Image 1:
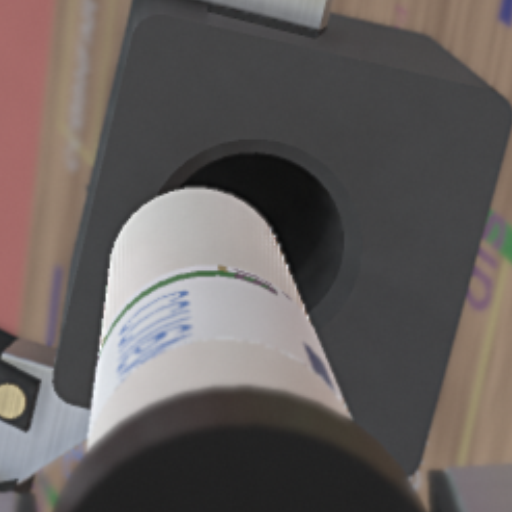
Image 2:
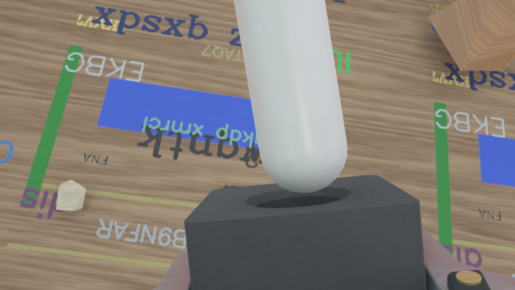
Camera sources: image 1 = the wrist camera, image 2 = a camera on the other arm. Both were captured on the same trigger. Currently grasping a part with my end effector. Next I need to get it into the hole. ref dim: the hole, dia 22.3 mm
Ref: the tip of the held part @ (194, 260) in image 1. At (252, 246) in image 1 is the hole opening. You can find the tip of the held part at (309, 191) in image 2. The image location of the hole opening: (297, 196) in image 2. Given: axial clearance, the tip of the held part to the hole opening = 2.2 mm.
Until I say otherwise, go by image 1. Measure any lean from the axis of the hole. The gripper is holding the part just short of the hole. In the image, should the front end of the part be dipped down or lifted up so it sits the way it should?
up

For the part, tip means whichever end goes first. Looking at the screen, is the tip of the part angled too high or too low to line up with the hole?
Too low

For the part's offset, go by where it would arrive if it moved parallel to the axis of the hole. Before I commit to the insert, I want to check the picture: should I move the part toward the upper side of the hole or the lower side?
Move it toward the upper side in the picture.

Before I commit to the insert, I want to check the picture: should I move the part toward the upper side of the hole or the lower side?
Move it toward the upper side in the picture.

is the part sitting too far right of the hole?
no

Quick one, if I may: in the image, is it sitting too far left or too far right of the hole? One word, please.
left
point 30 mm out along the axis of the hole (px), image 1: (269, 312)
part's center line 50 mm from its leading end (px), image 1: (206, 350)
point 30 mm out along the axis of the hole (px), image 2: (285, 74)
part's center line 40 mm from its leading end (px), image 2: (281, 17)
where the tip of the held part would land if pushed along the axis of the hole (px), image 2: (310, 200)
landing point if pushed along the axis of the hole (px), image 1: (193, 256)

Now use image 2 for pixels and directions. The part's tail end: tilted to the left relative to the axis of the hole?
yes

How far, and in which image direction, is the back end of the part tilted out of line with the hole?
4° to the left
